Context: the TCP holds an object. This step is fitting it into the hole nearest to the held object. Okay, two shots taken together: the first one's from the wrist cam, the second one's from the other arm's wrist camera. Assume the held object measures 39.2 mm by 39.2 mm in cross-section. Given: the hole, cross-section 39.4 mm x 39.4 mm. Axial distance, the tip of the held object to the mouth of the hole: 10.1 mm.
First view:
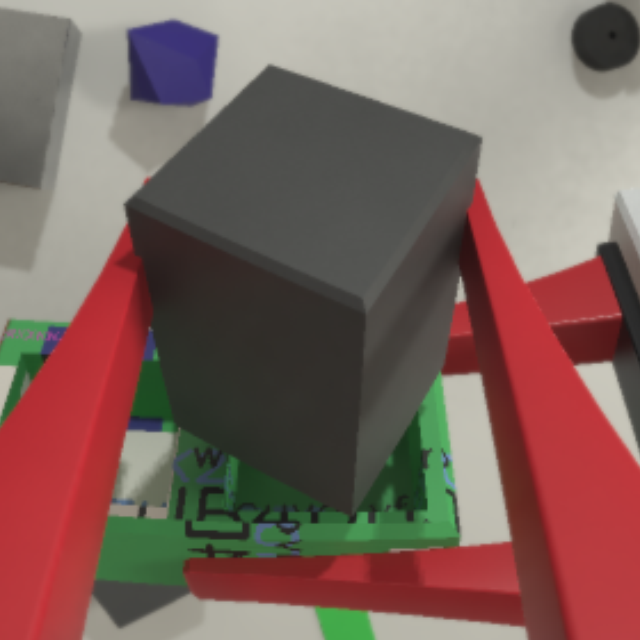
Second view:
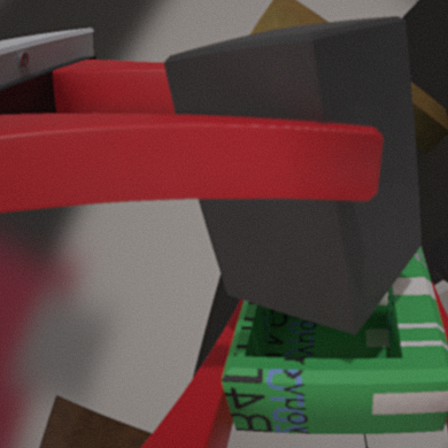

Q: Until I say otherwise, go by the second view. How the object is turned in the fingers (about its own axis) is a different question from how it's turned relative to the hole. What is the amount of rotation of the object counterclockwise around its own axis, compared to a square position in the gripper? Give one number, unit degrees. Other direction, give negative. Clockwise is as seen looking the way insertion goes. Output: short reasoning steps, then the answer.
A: Across its leading end, its midline runs from (275, 261) to (389, 287)
Square in the fingers, that would run from (262, 279) to (395, 266)
So it's rolled about 30° clockwise
So: -30
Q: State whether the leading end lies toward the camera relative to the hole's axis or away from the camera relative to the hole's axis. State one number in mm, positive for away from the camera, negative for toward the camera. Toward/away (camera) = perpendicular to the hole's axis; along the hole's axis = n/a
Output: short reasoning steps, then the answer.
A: The second view: leading end at (327, 273), hole at (325, 308)
The first view: leading end at (312, 399), hole at (325, 433)
Let g be the gap along the axis, d the offset away from the second view's camera, and s the offset to the right in the second view
s ≈ 0.8 mm
In the second view it looks 9.4 mm out along the axis: 0.77 g + 0.63 d = 9.4
In the first view it looks -2.6 mm across the axis (right is positive): -1.0 d - 0.06 s = -2.6
Solving: g = 10.1 mm, d = 2.6 mm
So: 2.6
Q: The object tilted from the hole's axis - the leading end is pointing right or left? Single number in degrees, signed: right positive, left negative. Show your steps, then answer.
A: Leading end at (327, 273)
50 mm back along its center line: (296, 90)
If it were straight, that would be at (324, 88)
The difference has a component of 27.6 px left
At about 4.45 px/mm, that's 27.6 / 4.45 = 6.2 mm
Its tail end leans asin(6.2 / 50) = 7° that way, so its leading end points right
So: 7
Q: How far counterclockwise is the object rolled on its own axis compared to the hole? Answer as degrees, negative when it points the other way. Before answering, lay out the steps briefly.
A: Across its leading end, its midline runs from (275, 261) to (389, 287)
Matched to the hole, that would run from (262, 279) to (395, 266)
So it's rolled about 30° clockwise
So: -30
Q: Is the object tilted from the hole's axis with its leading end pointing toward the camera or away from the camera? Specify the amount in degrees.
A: 1 deg toward
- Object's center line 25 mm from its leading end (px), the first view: (311, 325)
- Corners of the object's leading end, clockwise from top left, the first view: (282, 302), (435, 370), (348, 512), (183, 426)
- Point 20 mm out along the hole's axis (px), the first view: (326, 370)
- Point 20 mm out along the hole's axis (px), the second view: (323, 247)
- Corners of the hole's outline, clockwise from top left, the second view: (266, 268), (389, 268), (402, 358), (244, 356)
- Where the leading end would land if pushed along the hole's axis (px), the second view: (328, 302)
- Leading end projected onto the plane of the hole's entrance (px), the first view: (312, 430)
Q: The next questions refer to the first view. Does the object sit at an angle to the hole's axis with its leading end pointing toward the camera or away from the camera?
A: Away
